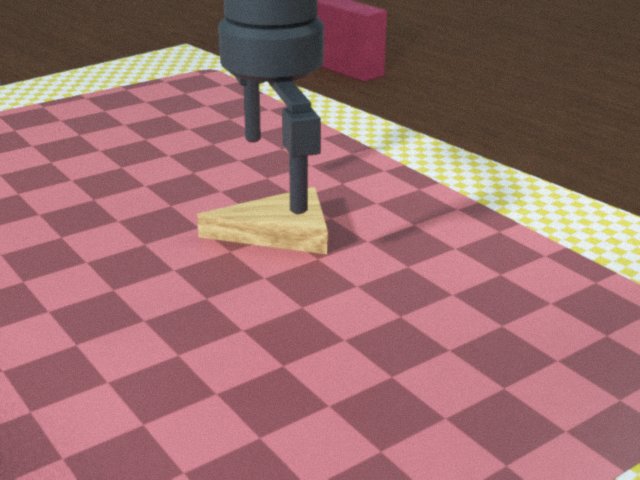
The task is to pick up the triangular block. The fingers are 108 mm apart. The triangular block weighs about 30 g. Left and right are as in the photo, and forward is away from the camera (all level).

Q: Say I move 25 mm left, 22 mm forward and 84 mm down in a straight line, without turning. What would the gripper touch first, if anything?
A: The table
